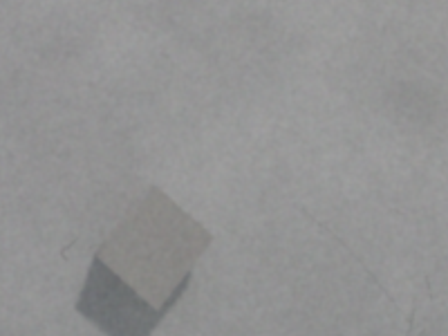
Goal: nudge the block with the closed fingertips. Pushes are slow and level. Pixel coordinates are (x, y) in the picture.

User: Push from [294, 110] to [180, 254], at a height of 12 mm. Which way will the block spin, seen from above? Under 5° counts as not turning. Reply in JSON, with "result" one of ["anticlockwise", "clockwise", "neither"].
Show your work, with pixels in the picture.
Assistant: In the picture, it goes mostly down.
The center of mass is at [153, 244].
The push's line passes right of the center of mass.
Pushing down, right of the center of mass, turns it clockwise.
Answer: {"result": "clockwise"}
